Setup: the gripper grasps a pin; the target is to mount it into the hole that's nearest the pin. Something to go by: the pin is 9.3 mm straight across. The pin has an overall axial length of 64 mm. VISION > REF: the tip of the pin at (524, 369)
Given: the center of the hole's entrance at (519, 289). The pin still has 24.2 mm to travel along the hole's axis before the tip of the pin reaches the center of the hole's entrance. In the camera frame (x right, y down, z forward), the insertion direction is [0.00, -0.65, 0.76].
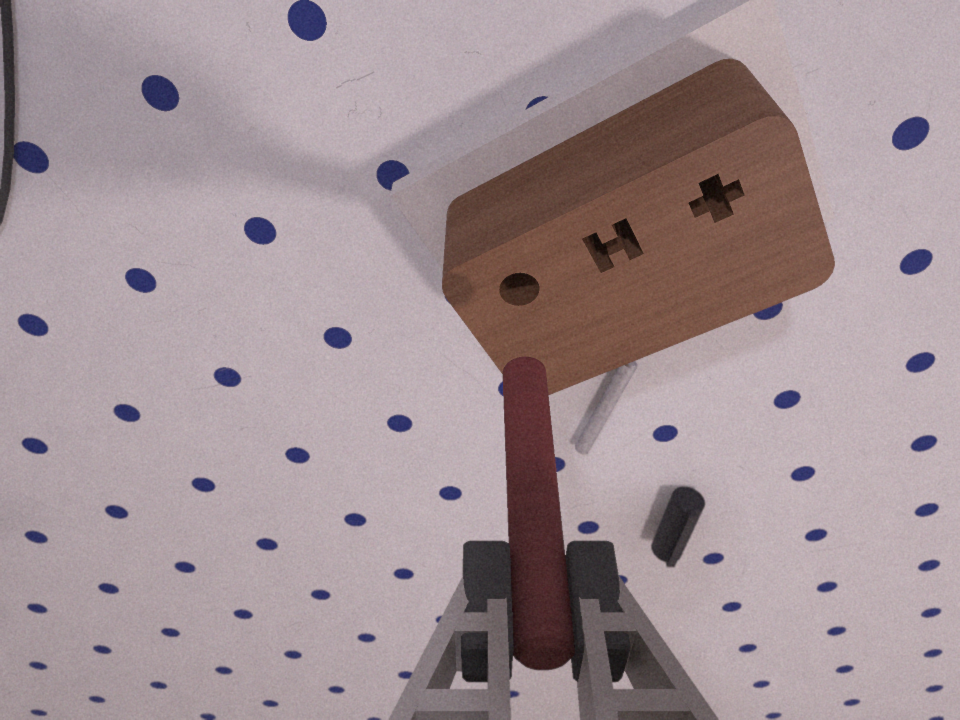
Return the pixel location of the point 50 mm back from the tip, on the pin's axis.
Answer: (538, 574)

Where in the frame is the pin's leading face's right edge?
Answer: (540, 368)

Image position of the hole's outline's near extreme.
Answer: (518, 272)

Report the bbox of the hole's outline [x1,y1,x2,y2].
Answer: [499, 272, 539, 305]

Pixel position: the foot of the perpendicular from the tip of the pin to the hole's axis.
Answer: (524, 355)

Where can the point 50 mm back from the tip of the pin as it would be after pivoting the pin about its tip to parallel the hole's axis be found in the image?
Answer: (538, 574)

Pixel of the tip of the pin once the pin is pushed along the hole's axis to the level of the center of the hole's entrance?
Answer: (519, 302)

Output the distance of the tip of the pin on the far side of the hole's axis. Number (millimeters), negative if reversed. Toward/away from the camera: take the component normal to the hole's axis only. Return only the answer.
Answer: +3.9

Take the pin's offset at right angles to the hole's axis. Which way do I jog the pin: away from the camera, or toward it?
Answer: toward

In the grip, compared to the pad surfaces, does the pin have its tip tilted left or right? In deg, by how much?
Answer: 0°

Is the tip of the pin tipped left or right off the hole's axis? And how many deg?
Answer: 0°
